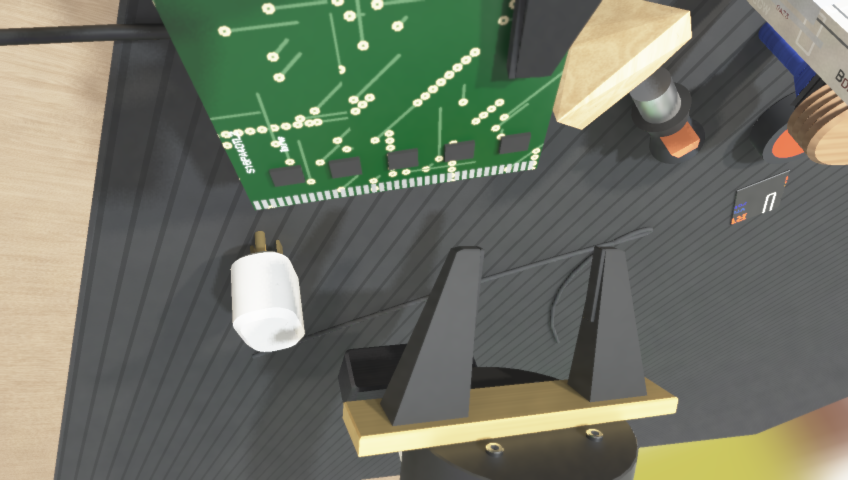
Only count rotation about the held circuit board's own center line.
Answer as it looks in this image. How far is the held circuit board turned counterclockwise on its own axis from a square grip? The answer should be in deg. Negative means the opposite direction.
9
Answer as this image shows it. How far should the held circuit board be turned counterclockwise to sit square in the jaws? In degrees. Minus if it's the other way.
-9
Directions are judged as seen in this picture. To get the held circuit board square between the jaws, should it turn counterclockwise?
no
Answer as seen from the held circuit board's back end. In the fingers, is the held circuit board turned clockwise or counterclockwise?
counterclockwise
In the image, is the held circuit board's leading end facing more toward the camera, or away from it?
away
